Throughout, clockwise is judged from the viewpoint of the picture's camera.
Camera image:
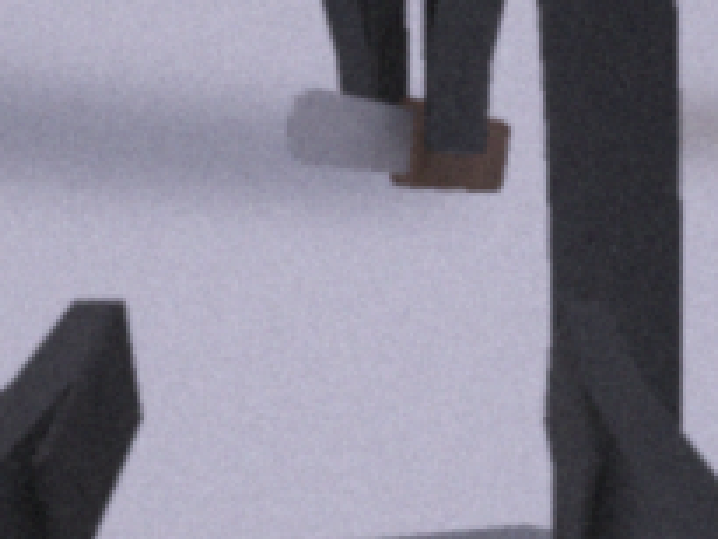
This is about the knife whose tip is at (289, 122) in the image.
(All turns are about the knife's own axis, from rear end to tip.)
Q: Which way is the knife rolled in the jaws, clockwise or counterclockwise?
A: Clockwise
